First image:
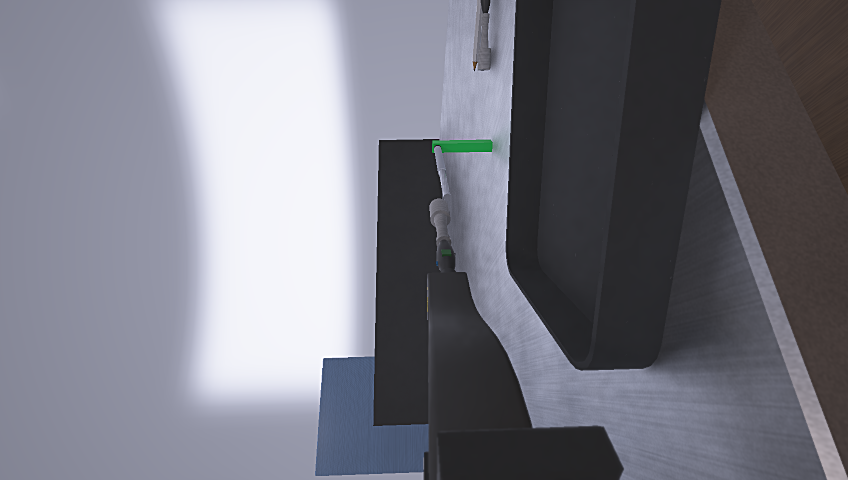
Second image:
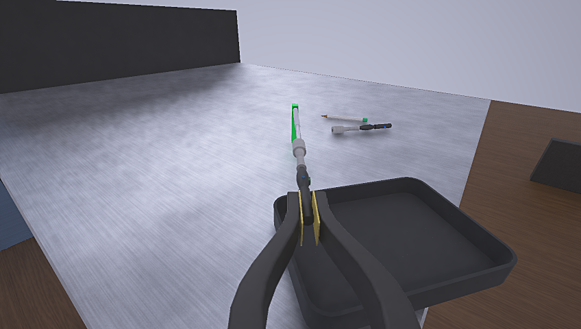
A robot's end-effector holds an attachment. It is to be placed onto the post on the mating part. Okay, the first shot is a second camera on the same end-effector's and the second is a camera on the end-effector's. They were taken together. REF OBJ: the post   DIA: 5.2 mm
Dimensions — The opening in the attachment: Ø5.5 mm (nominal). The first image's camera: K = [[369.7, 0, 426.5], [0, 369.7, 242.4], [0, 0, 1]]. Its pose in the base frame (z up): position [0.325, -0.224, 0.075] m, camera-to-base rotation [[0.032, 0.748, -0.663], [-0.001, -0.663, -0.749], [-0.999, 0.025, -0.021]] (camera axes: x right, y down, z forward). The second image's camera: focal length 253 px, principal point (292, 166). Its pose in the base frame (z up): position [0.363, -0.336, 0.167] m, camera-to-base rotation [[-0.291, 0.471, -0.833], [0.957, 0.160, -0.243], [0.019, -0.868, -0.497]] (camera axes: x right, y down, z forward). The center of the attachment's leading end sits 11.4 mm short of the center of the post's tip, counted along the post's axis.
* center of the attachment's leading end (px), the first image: (438, 207)
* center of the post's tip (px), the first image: (447, 197)
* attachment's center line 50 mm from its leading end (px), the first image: (443, 243)
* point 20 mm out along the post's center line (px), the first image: (449, 209)
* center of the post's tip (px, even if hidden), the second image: (299, 144)
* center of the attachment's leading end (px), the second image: (298, 143)
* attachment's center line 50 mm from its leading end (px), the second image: (301, 169)
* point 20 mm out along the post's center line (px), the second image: (301, 153)
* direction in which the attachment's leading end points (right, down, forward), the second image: [-0.03, -0.50, 0.87]
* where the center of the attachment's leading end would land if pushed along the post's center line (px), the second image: (297, 139)
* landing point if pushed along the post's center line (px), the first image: (437, 200)
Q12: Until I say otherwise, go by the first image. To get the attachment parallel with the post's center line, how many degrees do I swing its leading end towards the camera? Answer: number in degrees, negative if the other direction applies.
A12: 0
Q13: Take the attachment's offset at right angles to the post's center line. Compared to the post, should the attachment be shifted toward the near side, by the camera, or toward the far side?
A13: Toward the near side, 1.2 mm.
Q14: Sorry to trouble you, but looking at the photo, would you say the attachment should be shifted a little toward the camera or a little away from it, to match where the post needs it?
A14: toward
